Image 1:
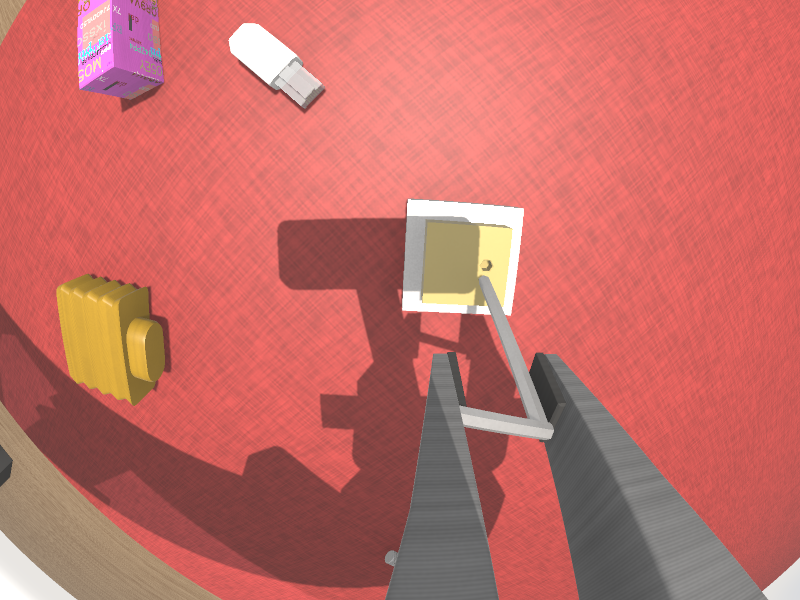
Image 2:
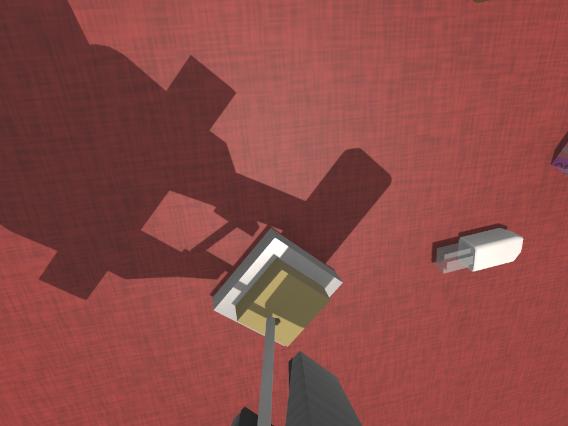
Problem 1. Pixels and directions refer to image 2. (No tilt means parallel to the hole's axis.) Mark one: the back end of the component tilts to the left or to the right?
left
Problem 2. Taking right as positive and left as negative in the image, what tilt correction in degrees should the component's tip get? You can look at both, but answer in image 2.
-10°
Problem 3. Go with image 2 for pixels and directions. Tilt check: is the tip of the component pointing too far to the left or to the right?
right
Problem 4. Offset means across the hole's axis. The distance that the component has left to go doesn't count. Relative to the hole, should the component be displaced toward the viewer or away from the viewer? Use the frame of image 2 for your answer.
Away from the viewer
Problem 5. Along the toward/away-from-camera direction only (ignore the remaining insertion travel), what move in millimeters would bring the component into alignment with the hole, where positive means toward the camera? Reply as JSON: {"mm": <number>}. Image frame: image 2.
{"mm": -4}
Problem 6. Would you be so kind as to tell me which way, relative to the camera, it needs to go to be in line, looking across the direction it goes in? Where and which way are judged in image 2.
Away from the camera
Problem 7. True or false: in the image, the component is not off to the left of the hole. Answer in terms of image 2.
False
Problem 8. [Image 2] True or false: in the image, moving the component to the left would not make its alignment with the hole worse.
False
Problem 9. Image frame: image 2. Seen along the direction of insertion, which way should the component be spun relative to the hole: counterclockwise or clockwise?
It should be spun counterclockwise.
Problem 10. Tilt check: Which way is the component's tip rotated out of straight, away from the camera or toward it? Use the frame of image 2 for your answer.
The tip is rotated 10° away from the camera.
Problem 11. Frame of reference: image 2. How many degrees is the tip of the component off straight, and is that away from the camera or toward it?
10°, away from the camera
